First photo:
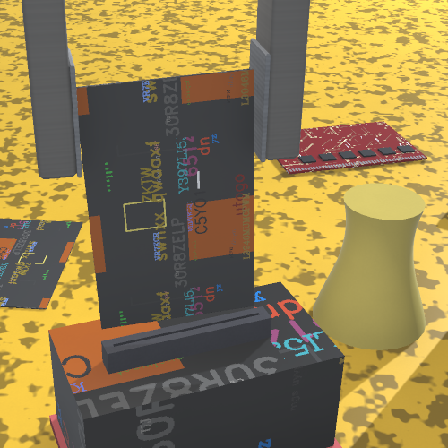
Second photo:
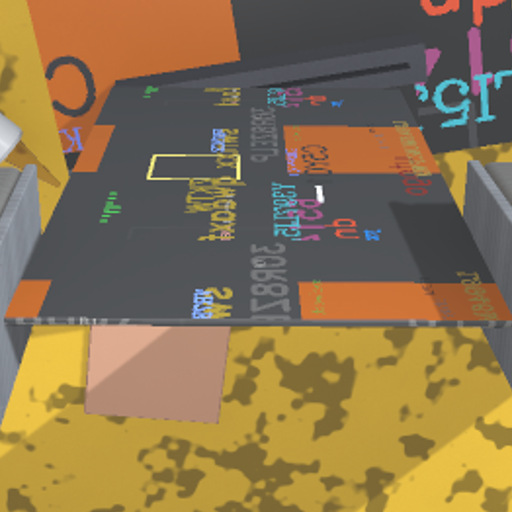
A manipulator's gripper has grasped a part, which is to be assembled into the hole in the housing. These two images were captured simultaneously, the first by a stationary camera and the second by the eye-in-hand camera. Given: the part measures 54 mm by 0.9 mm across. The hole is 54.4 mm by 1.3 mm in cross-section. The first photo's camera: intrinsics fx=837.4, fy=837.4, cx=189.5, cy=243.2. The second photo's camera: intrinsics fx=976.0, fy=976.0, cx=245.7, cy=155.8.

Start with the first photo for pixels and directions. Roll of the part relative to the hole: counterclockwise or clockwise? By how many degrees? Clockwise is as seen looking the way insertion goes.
9.0 deg clockwise
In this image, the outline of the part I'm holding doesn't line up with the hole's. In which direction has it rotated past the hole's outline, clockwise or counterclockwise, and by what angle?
Clockwise, 9.0°.
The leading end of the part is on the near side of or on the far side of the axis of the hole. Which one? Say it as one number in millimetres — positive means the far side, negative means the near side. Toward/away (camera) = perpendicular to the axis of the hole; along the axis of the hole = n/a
0.5
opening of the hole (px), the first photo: [188, 329]
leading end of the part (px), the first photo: [178, 317]
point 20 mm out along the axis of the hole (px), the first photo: [188, 280]
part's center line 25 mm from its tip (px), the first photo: [175, 255]
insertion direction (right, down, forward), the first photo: [0.00, 0.87, 0.50]
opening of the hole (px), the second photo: [270, 87]
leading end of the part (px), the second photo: [255, 89]
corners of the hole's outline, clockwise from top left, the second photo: [136, 105], [404, 62], [404, 69], [137, 111]
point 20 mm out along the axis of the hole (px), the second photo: [277, 122]
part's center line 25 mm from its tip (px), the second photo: [256, 133]
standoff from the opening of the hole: 4.8 mm
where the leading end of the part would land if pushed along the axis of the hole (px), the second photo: [254, 82]
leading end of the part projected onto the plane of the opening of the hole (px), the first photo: [179, 328]
